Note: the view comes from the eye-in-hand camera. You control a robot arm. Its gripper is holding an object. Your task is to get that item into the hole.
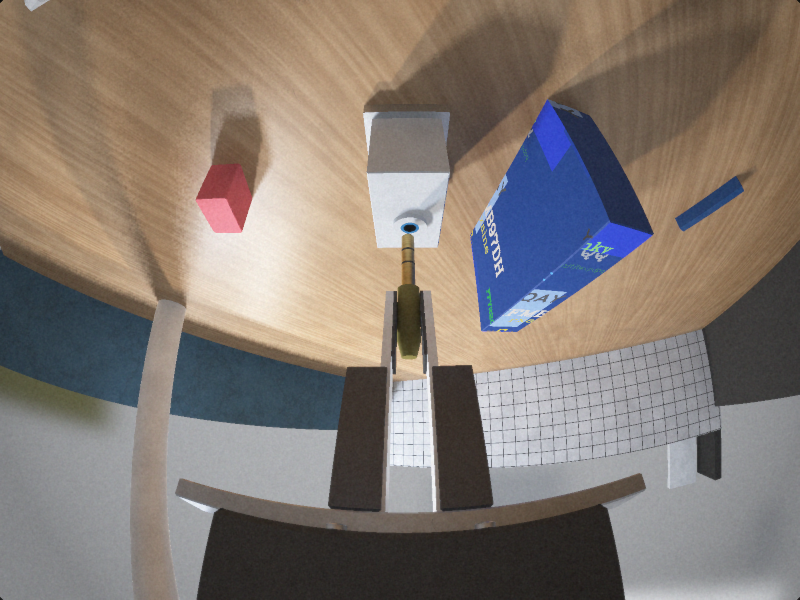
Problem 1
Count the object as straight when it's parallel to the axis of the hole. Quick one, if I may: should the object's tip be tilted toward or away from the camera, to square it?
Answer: Toward

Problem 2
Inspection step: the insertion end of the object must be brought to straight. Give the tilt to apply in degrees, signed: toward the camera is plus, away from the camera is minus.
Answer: 2.7°

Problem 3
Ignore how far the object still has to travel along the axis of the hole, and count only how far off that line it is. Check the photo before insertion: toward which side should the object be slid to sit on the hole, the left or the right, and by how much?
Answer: The right, 1 mm

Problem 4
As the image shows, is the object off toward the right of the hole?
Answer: No
